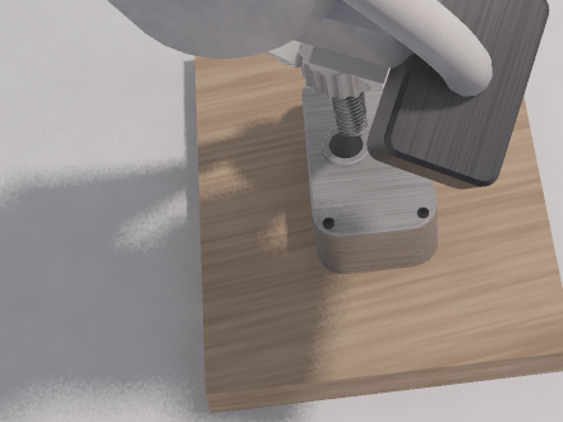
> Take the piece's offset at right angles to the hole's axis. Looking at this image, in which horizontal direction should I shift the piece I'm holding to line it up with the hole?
To the left.
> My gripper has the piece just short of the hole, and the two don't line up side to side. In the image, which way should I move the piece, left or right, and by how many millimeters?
Left, 3.0 mm
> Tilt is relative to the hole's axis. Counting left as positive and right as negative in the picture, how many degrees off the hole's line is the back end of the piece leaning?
3°
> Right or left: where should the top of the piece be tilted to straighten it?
right
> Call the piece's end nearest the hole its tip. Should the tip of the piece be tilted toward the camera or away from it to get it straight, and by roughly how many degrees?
Away from the camera, 4°
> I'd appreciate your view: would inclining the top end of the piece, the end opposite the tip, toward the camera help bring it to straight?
Yes
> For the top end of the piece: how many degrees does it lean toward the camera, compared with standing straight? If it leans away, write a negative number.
-4°
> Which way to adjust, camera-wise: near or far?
Near.
